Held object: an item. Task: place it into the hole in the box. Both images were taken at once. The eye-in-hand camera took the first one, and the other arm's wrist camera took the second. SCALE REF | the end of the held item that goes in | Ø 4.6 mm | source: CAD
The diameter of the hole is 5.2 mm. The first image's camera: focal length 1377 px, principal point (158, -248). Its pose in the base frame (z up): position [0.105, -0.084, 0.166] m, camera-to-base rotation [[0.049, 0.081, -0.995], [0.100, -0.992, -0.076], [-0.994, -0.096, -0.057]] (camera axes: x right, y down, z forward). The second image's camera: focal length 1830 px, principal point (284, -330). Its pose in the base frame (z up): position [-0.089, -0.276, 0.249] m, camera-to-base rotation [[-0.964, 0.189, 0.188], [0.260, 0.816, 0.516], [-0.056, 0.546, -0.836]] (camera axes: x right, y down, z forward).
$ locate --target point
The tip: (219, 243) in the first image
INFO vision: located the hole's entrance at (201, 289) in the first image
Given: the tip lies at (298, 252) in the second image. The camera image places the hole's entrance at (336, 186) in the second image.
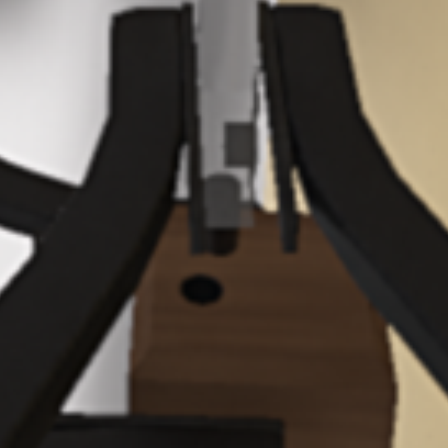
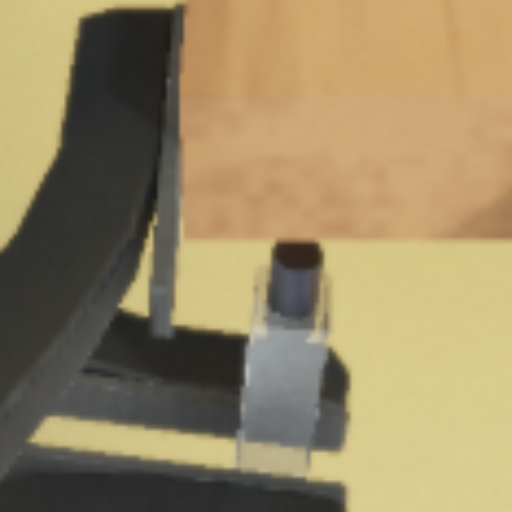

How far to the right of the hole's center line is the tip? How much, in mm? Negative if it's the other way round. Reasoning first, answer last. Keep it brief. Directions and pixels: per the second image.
Tip at (298, 252), hole at (336, 186)
Gap along the axis ≈ 9.5 mm
Pushed straight in, it lands at (298, 171)
Its miss has a component of 38.0 px to the left
Scale that way ≈ 11.96 px/mm
Offset = 38.0 / 11.96 = 3.2 mm
=> -3.2
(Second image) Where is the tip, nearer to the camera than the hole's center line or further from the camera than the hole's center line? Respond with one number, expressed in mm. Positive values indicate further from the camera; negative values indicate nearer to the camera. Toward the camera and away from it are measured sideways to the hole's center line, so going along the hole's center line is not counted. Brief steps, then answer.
The second image: tip at (298, 252), hole at (336, 186)
The first image: tip at (219, 243), hole at (201, 289)
Let g be the gap along the axis, d the offset away from the second image's camera, and s the offset to the right in the second image
s ≈ -3.2 mm
In the second image it looks 5.6 mm out along the axis: 0.72 g - 0.7 d - 0.01 s = 5.6
In the first image it looks 1.9 mm across the axis (right is positive): 1.0 d - 0.05 s = 1.9
Solving: g = 9.4 mm, d = 1.7 mm
=> 1.7
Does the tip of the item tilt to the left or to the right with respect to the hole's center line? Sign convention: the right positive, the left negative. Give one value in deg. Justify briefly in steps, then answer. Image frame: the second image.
Tip at (298, 252)
20 mm back along its center line: (278, 410)
If it were straight, that would be at (297, 409)
The difference has a component of 18.8 px to the left
At about 10.91 px/mm, that's 18.8 / 10.91 = 1.7 mm
Its back end leans asin(1.7 / 20) = 5° that way, so its tip points to the right
=> 5
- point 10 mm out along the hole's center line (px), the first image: (204, 221)
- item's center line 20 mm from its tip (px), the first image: (226, 105)
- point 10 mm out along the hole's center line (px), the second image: (334, 272)
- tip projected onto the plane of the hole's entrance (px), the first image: (216, 308)
